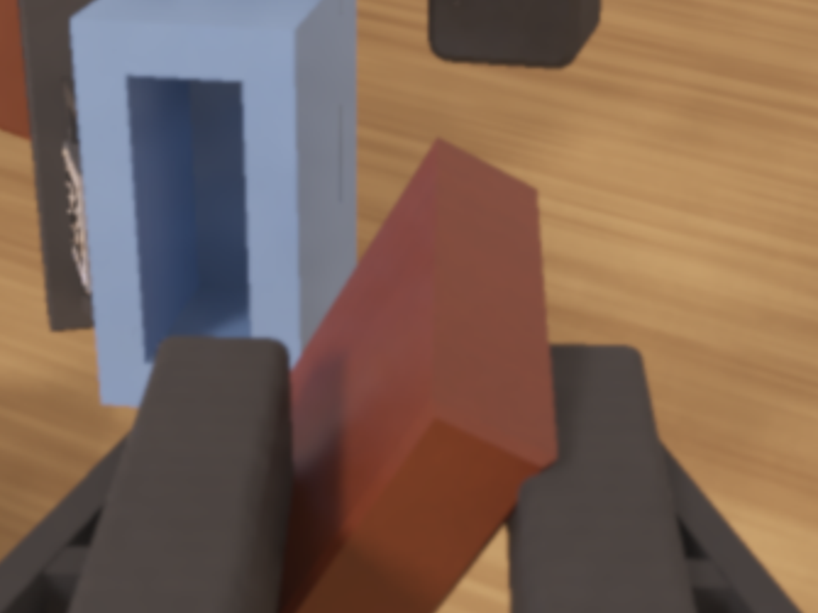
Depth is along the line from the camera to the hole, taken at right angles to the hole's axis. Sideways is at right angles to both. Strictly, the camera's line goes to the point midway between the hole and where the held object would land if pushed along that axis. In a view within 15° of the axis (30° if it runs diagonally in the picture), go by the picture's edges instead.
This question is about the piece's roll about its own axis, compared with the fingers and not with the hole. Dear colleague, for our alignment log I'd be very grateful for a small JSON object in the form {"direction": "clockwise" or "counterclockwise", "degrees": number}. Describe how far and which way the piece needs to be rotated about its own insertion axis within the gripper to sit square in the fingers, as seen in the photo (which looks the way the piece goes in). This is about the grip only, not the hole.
{"direction": "counterclockwise", "degrees": 29}

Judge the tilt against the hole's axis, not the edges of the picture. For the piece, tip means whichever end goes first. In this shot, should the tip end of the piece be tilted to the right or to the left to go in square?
It should be tilted to the right.

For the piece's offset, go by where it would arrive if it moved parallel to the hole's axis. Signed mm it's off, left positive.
-15.9 mm

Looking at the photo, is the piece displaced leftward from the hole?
No

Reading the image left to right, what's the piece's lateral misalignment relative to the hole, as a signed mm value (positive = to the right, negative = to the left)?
+15.9 mm

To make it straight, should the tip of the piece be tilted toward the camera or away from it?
The tip should be tilted 5° away from the camera.

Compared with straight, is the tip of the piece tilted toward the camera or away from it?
The tip is tilted 5° toward the camera.

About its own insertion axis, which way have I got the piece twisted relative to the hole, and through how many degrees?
Clockwise, through 29 degrees.

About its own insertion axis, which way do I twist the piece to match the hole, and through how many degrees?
Counterclockwise, through 29 degrees.
